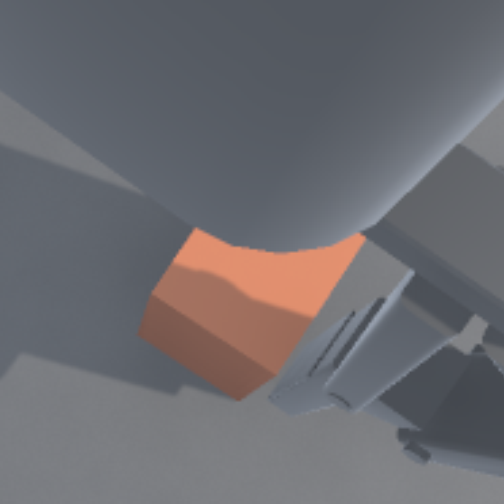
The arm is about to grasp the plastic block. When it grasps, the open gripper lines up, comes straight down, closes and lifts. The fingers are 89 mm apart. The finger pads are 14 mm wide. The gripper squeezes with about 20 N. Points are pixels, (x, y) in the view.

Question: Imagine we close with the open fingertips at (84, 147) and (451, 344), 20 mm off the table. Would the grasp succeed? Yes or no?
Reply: Yes
